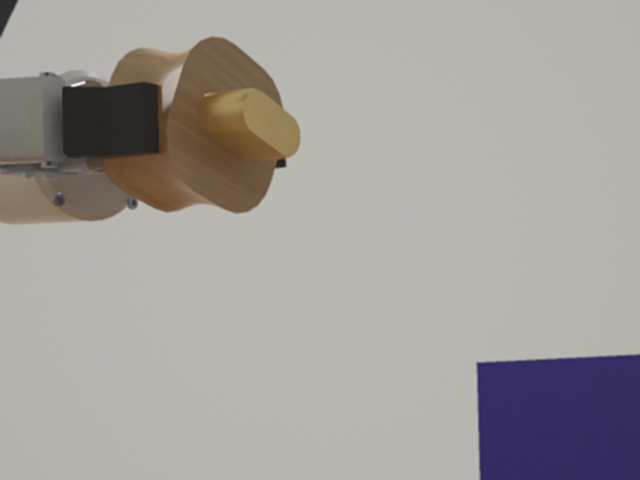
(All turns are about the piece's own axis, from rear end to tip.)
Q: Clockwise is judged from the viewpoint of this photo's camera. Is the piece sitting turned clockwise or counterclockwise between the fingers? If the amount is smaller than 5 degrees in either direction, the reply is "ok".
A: clockwise

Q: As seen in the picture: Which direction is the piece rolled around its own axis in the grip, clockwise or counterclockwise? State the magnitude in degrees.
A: 20 degrees clockwise
